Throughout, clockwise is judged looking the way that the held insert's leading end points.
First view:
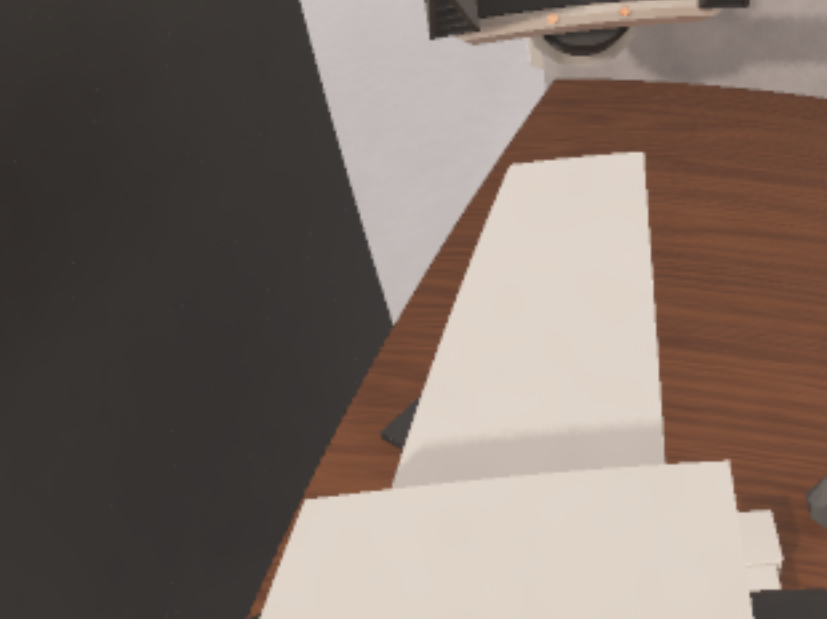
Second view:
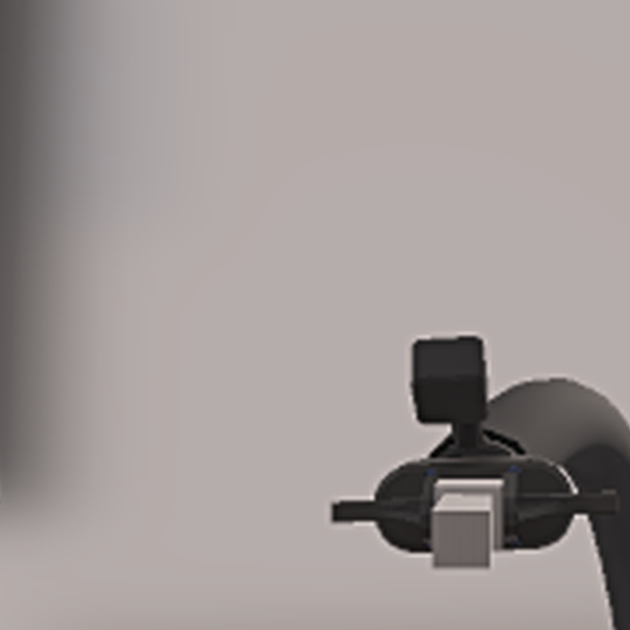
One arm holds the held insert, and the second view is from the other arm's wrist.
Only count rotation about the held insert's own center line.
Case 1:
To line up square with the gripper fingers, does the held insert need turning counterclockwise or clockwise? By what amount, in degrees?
2.4 degrees clockwise
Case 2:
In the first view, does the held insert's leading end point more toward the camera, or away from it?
away
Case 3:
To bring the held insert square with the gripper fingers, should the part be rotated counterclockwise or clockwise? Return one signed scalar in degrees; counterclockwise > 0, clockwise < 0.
-2.4
